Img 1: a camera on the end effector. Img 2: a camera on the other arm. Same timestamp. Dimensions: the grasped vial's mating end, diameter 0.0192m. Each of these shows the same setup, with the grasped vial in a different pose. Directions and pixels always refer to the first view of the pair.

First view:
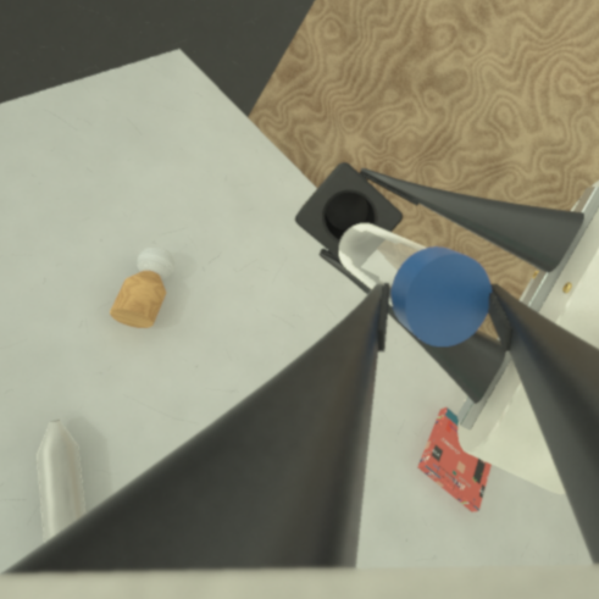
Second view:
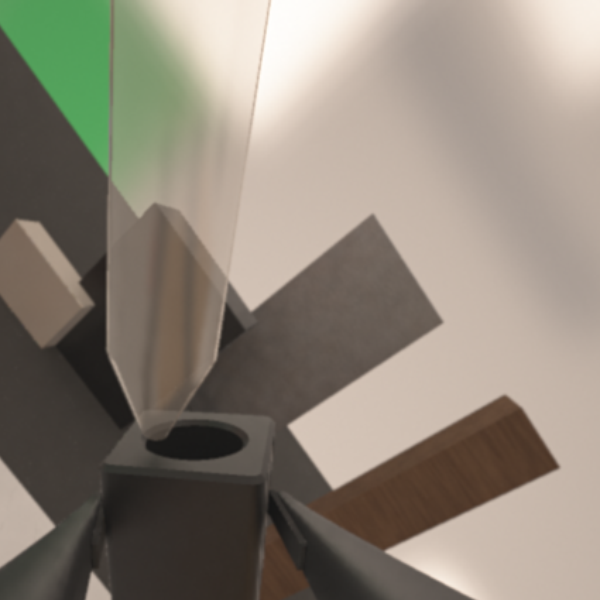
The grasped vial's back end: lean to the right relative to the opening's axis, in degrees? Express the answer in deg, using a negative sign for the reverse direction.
13.2
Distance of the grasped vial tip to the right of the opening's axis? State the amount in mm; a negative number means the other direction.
0

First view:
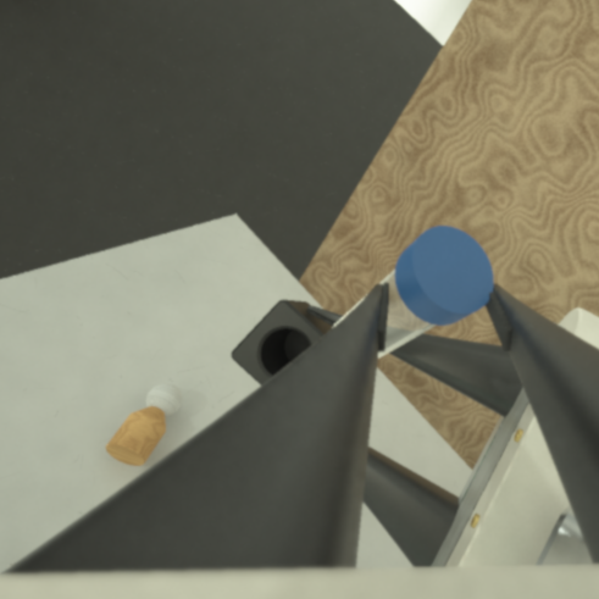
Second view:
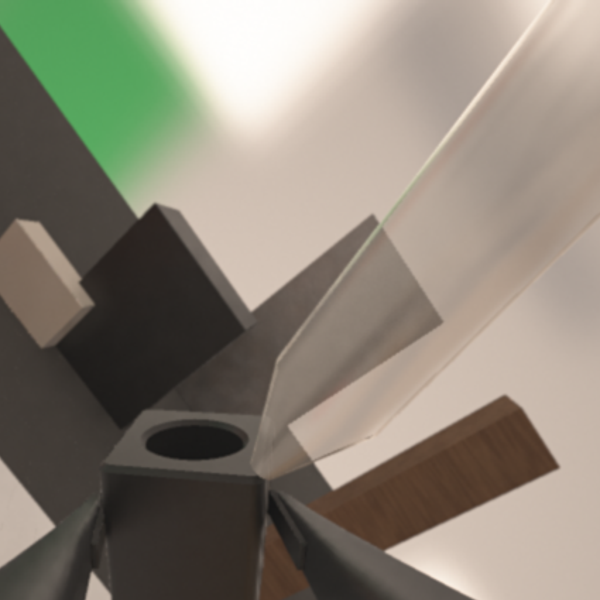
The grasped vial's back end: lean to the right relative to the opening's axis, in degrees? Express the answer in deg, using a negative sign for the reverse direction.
26.3
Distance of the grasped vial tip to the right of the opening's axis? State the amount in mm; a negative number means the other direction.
21
